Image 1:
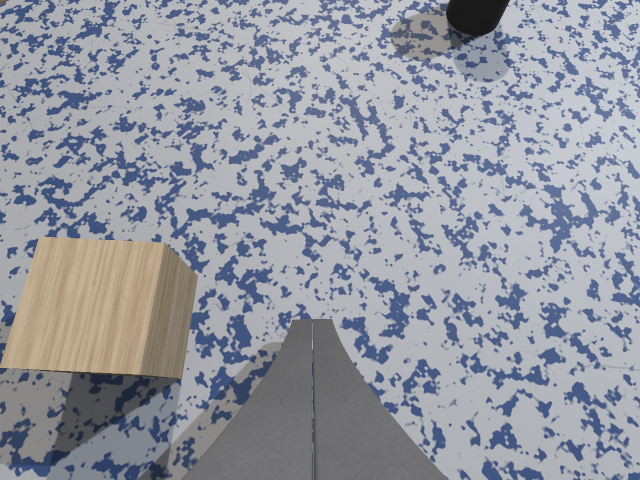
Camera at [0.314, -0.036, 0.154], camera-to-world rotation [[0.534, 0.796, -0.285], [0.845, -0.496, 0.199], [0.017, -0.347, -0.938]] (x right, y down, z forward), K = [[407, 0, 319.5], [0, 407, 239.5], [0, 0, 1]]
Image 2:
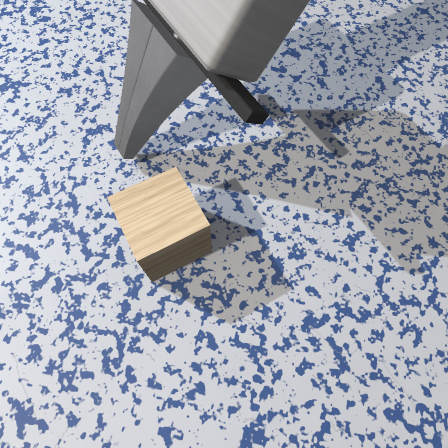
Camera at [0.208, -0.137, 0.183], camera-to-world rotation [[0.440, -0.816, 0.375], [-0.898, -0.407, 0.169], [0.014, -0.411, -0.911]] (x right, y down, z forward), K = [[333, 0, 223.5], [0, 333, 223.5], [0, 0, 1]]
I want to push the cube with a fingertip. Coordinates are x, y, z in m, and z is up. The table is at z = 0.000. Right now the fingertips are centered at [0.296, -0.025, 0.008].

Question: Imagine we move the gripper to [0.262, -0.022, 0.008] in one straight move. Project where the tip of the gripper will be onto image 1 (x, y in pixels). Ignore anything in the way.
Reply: [271, 244]

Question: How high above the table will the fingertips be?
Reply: 0.008 m

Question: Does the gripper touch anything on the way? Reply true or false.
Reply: false
